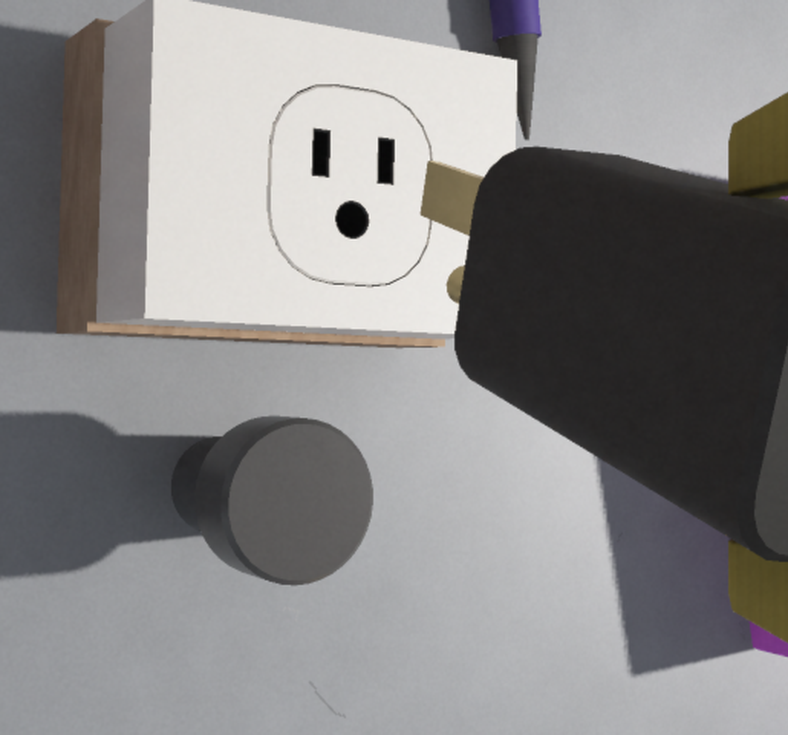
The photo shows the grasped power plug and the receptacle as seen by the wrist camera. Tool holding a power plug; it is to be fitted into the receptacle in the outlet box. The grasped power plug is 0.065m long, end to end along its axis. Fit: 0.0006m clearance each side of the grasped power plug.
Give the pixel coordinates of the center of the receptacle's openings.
(353, 186)
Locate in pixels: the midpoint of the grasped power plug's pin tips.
(469, 234)
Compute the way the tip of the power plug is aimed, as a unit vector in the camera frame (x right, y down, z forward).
[-0.48, -0.29, 0.83]
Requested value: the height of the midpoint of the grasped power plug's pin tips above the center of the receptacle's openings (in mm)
75.5
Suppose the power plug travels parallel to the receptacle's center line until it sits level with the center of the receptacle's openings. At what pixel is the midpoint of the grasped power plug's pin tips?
(225, 272)
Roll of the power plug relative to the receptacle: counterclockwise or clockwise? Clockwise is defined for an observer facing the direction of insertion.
counterclockwise
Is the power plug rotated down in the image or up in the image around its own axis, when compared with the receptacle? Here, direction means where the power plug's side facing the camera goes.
down
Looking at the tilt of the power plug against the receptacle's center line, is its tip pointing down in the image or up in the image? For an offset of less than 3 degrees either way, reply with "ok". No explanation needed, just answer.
up
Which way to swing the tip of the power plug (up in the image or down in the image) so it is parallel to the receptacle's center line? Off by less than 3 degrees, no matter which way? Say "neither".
down
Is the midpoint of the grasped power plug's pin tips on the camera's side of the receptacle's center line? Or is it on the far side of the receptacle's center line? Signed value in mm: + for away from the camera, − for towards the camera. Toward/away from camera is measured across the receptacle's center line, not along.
-26.8
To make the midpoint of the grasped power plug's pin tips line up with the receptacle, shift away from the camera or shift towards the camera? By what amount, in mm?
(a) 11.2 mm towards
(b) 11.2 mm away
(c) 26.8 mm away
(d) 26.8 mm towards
c
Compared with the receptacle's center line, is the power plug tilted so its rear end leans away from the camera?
no
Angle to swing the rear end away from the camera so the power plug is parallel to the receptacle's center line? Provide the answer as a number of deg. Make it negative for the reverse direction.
6
